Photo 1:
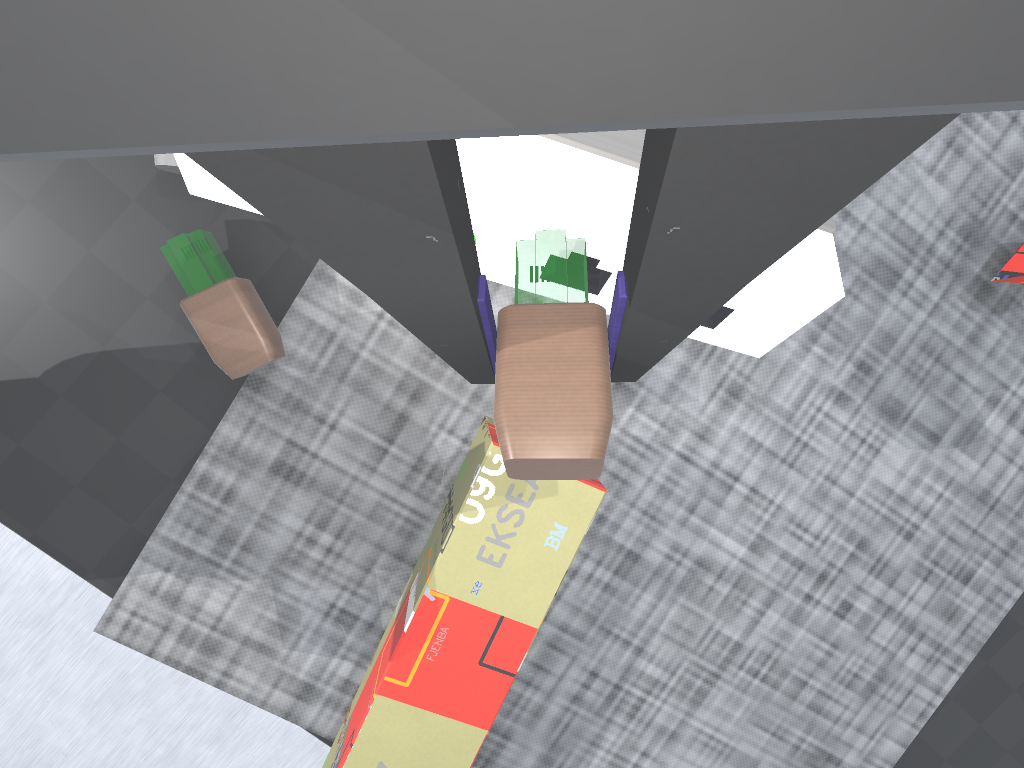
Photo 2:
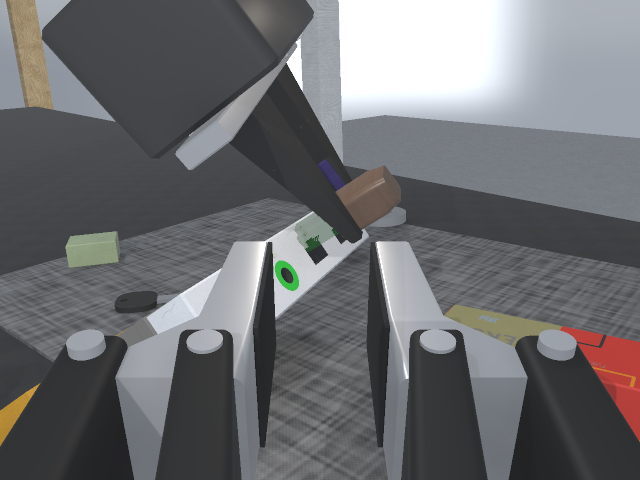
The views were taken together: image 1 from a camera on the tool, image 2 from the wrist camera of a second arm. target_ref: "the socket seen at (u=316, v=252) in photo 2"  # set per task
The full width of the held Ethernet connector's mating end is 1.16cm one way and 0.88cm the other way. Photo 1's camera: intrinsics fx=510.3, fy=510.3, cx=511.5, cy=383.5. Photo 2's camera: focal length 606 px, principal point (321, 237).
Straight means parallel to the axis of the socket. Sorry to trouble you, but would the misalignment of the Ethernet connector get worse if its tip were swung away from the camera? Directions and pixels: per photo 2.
No

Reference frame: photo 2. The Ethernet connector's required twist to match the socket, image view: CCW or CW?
CW

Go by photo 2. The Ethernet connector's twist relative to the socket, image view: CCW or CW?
CCW

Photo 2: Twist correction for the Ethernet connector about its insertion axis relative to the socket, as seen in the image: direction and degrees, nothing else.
clockwise 18.2°

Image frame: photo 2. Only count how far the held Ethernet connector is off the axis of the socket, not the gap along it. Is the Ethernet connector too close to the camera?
Yes.

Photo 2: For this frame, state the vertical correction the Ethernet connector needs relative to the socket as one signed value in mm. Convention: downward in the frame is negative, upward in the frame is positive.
-7.0 mm

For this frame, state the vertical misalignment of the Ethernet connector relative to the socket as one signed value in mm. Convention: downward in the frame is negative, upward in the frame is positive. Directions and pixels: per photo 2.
+7.0 mm

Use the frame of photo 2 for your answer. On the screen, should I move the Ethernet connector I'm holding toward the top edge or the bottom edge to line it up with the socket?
bottom
